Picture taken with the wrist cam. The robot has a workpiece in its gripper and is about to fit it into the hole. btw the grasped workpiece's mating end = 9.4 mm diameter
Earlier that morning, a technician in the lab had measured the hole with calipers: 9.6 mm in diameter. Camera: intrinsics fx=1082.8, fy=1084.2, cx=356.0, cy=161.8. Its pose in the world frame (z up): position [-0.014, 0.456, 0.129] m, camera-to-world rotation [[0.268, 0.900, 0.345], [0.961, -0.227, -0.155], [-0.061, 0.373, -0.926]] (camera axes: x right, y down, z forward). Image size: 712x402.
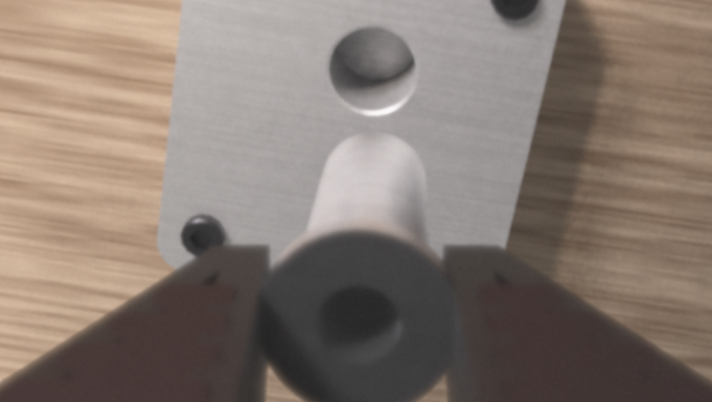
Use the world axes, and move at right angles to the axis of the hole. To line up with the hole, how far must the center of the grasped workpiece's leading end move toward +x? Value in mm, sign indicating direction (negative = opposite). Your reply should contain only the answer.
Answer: -3.4
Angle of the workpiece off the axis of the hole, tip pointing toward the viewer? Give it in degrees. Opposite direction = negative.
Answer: -7
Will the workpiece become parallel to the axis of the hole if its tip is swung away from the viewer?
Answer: no
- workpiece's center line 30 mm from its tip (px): (359, 312)
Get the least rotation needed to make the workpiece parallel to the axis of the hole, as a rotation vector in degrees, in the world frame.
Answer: [3, 6, 0]
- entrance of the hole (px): (372, 70)
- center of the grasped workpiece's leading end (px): (373, 182)
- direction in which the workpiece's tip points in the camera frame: [0.05, -0.26, 0.96]
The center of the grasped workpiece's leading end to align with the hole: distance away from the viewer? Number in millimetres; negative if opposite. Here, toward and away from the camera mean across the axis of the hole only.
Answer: -2.9
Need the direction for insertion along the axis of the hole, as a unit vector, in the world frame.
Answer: [0.00, 0.00, -1.00]
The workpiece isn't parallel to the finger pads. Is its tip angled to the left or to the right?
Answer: right
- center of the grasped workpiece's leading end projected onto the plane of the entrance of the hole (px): (383, 97)
